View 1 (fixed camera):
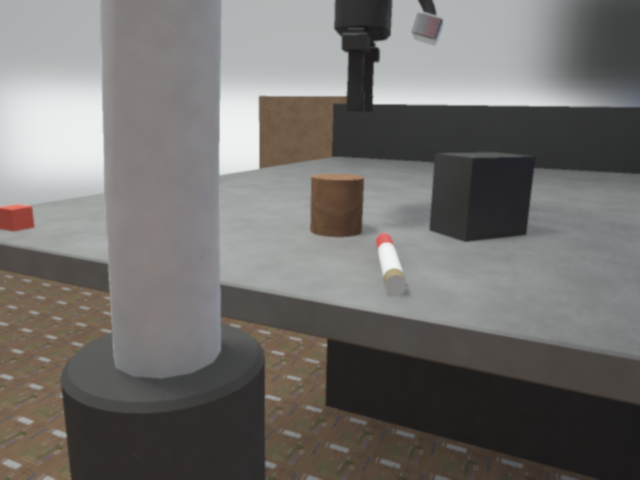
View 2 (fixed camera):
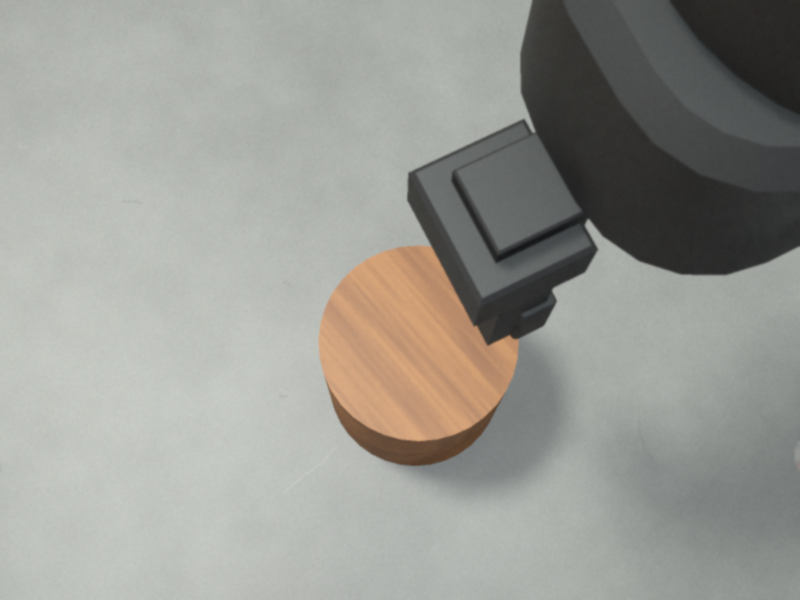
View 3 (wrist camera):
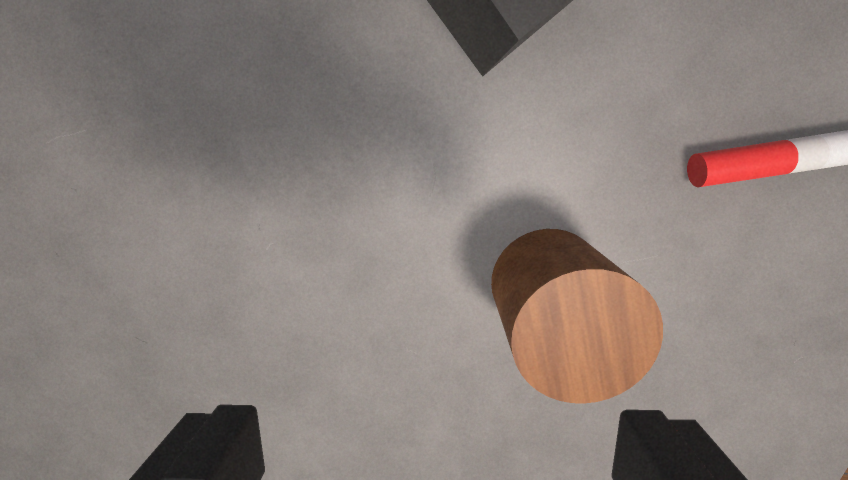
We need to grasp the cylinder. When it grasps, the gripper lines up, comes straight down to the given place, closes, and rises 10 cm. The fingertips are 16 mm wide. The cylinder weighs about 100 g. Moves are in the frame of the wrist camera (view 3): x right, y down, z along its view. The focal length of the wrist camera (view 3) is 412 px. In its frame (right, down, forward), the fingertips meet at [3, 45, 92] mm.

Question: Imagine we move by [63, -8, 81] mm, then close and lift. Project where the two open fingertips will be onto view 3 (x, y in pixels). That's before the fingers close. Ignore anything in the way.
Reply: [485, 327] and [676, 328]

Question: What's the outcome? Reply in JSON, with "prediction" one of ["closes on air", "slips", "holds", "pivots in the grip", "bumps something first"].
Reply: {"prediction": "holds"}

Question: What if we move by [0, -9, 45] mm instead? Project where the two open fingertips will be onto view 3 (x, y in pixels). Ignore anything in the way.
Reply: [315, 348] and [551, 350]

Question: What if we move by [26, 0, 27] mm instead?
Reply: [386, 394] and [659, 397]

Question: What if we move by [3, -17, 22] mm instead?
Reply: [302, 341] and [588, 343]
